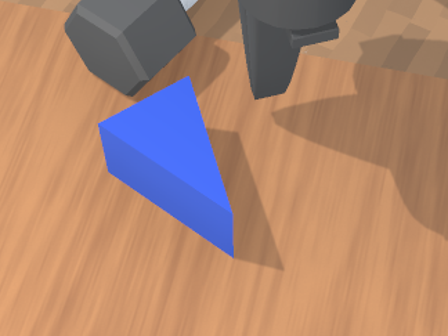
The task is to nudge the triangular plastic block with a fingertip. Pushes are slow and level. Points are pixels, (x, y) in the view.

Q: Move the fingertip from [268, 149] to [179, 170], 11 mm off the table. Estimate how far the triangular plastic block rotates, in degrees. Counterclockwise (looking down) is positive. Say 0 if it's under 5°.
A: 0
